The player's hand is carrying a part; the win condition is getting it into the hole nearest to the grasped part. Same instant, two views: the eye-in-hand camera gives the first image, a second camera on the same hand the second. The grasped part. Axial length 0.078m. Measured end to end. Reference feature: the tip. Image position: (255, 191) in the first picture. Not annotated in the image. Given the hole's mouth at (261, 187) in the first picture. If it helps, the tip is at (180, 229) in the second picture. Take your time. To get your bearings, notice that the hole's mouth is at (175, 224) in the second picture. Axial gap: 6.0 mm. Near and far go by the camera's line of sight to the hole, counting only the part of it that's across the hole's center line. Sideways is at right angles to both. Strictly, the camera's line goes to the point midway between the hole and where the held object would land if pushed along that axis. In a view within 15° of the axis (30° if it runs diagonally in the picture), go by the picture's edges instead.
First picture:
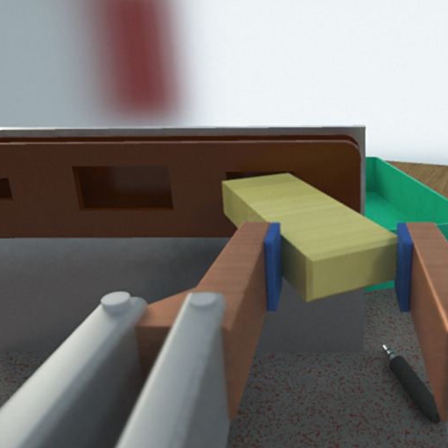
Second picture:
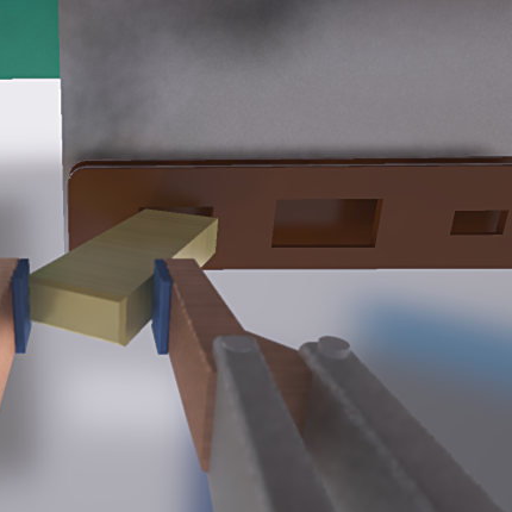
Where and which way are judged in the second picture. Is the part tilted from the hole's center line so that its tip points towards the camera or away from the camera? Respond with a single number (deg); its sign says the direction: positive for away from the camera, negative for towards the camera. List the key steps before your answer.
Tip at (180, 229)
50 mm back along its center line: (122, 273)
If it were straight, that would be at (211, 282)
The difference has a component of 41.1 px towards the camera
At about 3.36 px/mm, that's 41.1 / 3.36 = 12.2 mm
Its back end leans asin(12.2 / 50) = 14° that way, so its tip points away from the camera
So: 14
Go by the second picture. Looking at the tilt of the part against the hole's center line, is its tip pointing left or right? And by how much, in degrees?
right, 24 deg
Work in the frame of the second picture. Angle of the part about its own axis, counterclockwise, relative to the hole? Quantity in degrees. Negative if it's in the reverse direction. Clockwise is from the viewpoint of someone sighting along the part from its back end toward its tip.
-1
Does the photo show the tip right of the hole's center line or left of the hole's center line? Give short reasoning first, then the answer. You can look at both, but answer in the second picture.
Tip at (180, 229), hole at (175, 224)
Gap along the axis ≈ 6.0 mm
Pushed straight in, it lands at (178, 224)
Its miss has a component of 2.4 px right
Scale that way ≈ 2.7 px/mm
Offset = 2.4 / 2.7 = 0.9 mm
So: right
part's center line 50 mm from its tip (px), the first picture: (309, 233)
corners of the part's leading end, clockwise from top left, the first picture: (224, 183), (284, 175), (285, 199), (226, 208)
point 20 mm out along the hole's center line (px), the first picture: (252, 202)
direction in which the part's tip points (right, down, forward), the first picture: [-0.46, -0.27, 0.85]
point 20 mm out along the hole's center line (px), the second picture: (184, 241)
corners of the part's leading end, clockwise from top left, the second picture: (150, 211), (215, 220), (213, 247), (148, 237)
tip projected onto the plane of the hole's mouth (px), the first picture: (258, 187)
